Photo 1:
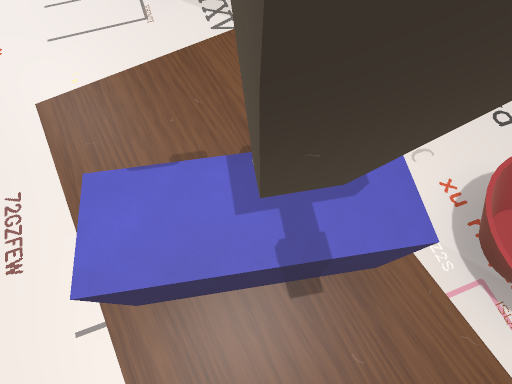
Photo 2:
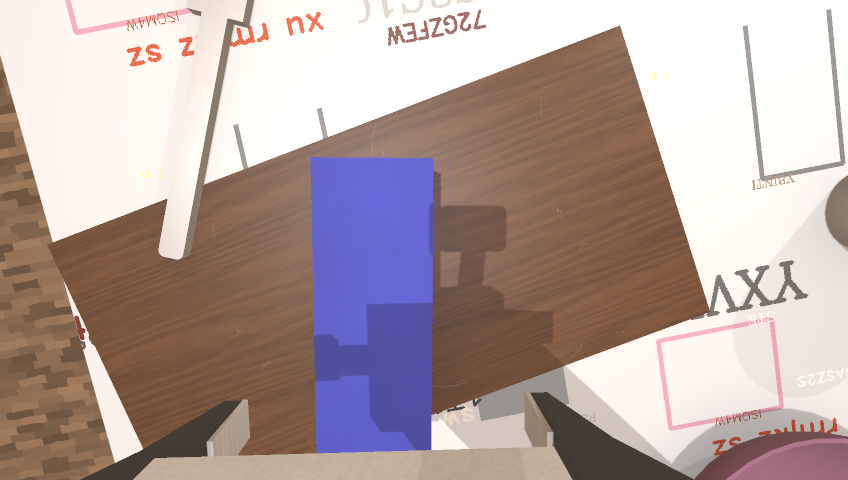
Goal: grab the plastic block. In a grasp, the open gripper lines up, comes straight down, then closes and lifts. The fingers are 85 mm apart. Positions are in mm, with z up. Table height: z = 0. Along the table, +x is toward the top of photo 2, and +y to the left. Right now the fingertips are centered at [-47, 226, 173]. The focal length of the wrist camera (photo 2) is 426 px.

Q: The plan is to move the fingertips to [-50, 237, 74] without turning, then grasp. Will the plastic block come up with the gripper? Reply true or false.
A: true

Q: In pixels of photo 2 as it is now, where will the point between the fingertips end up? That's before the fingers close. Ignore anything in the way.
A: [378, 327]
